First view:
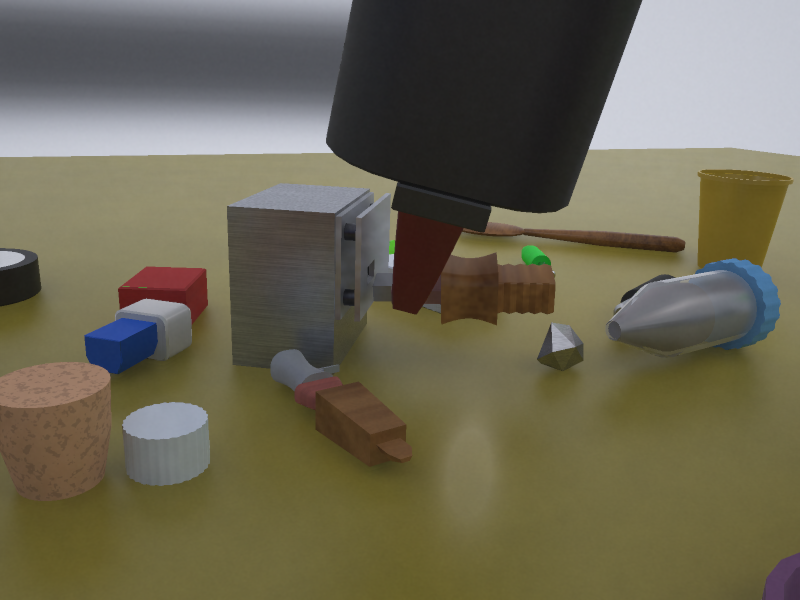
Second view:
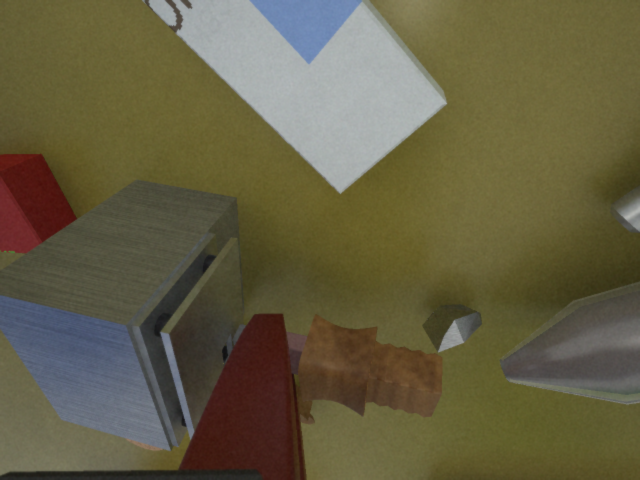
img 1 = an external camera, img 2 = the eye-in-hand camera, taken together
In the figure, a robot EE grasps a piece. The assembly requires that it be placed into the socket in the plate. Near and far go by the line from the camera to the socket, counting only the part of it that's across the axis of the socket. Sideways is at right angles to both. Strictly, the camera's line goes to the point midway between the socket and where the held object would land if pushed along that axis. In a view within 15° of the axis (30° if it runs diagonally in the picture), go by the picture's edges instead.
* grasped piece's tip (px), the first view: (374, 286)
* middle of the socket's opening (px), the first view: (370, 272)
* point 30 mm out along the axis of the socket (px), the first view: (467, 279)
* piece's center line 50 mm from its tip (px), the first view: (537, 288)
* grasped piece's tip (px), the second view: (239, 341)
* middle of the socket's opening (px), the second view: (227, 353)
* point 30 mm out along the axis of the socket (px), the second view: (334, 379)
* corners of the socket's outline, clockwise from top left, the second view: (230, 333), (233, 357), (225, 374), (221, 350)
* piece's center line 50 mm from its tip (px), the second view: (418, 383)
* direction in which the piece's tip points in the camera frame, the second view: [-0.96, -0.15, 0.21]
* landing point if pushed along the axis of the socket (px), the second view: (234, 340)
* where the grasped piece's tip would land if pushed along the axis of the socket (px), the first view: (370, 286)

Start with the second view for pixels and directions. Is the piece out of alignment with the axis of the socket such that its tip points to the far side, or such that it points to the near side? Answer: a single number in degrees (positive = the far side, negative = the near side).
5

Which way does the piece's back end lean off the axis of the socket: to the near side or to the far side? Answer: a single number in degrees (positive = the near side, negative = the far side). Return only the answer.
5

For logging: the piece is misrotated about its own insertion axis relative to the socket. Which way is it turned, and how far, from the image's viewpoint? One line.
counterclockwise 9 degrees

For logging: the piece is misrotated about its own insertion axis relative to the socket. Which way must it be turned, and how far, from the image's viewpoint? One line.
clockwise 9 degrees

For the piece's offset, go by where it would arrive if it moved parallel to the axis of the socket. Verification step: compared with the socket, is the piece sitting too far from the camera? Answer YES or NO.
YES

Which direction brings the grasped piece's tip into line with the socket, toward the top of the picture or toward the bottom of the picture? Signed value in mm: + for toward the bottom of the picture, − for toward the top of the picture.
3.9

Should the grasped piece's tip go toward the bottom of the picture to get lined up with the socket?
yes

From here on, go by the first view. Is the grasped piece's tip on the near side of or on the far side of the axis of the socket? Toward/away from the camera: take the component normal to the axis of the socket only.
far side

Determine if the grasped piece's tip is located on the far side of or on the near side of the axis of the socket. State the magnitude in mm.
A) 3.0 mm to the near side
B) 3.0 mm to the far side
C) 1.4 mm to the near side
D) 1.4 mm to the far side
D

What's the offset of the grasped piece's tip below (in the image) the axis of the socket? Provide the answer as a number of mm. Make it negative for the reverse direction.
4.5

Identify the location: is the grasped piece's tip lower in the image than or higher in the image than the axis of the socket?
lower
